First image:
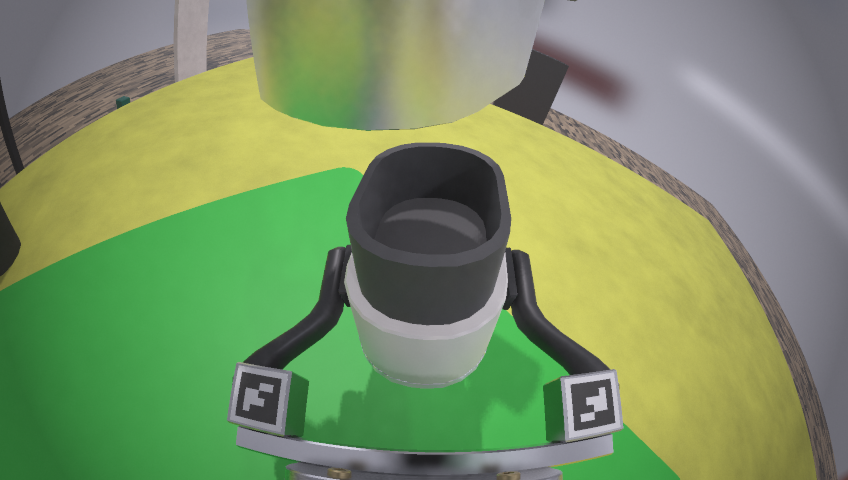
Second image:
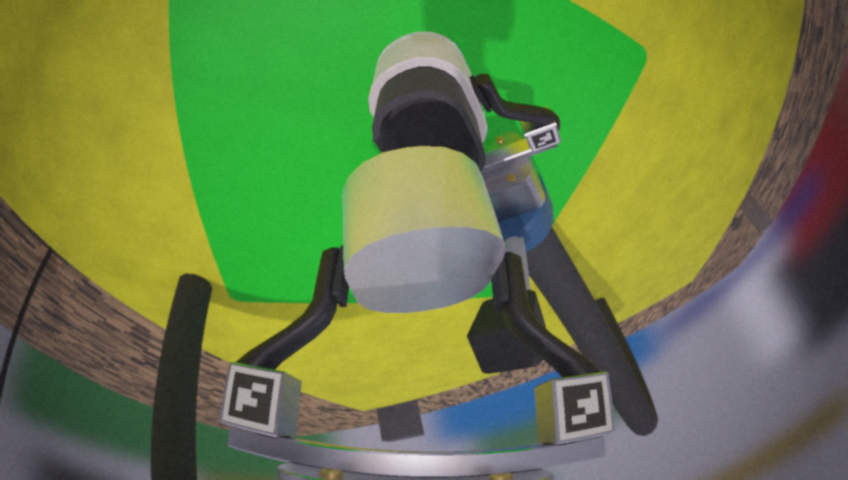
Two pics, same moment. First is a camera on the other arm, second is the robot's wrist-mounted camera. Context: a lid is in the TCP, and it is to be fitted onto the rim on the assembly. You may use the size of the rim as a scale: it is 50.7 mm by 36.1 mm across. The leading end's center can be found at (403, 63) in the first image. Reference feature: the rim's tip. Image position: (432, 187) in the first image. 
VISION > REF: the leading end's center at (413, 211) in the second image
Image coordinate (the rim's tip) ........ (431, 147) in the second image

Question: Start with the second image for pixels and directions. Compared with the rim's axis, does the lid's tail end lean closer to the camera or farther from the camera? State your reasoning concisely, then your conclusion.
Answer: If it were straight, the lid would be seen about 51° from end-on
It's seen about 55° from end-on
Its tail end leans 55 - 51 = 4° farther from the camera, so its leading end points closer to the camera
Answer: farther
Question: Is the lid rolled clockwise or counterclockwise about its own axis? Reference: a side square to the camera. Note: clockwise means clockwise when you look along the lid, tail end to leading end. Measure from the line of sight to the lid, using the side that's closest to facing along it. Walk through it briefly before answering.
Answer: Across its leading end, its midline runs from (348, 219) to (476, 204)
Square to the camera, that would run from (349, 222) to (477, 201)
So it's rolled about 5° clockwise
Answer: clockwise
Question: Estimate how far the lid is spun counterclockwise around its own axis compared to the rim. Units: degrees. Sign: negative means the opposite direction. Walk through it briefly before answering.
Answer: Across its leading end, its midline runs from (348, 219) to (476, 204)
Matched to the rim, that would run from (360, 233) to (474, 186)
So it's rolled about 28° clockwise
Answer: -28
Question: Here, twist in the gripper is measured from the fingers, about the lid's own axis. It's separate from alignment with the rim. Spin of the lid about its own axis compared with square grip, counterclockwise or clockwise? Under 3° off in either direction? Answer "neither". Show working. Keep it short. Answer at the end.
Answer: Across its leading end, its midline runs from (348, 219) to (476, 204)
Square in the fingers, that would run from (348, 219) to (476, 204)
So it's rolled about 0°
Answer: neither
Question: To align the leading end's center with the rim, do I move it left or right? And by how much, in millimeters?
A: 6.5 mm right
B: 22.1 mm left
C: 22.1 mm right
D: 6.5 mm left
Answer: A
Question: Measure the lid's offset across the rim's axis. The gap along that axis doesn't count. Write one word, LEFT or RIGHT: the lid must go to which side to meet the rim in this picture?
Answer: RIGHT
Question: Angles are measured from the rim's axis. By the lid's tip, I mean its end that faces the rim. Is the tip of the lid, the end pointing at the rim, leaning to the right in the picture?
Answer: No
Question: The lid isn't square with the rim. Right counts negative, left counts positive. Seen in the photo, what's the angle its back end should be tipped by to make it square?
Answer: 8°
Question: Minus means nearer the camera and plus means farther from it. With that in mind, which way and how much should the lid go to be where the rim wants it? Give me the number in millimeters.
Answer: -2.4 mm
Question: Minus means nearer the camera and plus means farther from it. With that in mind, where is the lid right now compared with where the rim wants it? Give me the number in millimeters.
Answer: +2.4 mm
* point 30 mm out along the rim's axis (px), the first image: (438, 61)
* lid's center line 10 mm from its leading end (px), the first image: (407, 16)
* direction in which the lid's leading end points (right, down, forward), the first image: [-0.10, 0.63, 0.77]
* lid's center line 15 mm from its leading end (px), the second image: (420, 252)
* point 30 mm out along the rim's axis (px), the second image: (433, 208)
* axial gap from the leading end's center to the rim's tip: 29.1 mm
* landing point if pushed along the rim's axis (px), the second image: (414, 152)
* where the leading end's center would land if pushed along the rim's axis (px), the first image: (404, 183)
